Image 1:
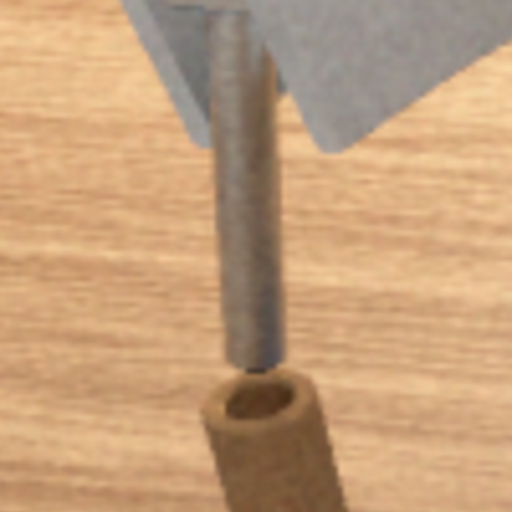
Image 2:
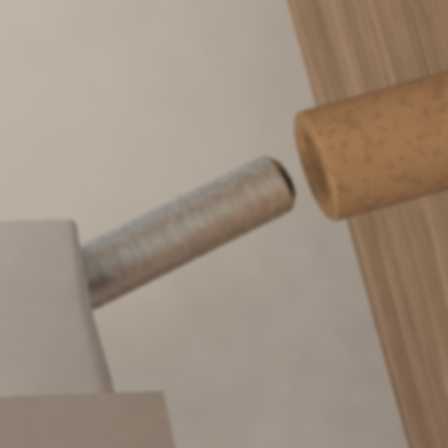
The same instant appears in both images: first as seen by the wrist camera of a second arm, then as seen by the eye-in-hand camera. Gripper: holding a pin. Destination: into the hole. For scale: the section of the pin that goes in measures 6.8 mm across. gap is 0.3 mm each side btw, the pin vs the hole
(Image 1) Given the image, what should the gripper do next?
Tilt the pin's back end 11° to the left, pivoting on its tip. Shift the pin 0.0008 m to the left and 0.0010 m nearer to the camera. Then slide it straight in.
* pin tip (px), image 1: [256, 363]
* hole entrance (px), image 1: [258, 398]
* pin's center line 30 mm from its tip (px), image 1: [243, 101]
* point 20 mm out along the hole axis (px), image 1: [213, 234]
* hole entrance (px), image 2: [313, 166]
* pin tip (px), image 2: [285, 178]
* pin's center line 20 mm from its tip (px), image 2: [125, 258]
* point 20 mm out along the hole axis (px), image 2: [142, 214]
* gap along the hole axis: 0.0036 m
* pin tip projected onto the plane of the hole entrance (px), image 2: [316, 169]
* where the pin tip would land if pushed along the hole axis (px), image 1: [264, 392]

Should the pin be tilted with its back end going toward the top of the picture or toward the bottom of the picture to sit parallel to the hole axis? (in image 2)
up

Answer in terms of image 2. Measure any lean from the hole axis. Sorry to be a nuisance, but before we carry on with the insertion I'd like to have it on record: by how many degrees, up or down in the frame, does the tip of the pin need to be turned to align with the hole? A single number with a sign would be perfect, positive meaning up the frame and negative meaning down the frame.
-10°

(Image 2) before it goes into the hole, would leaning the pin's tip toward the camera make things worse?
no

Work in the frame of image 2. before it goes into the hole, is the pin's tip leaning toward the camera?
no
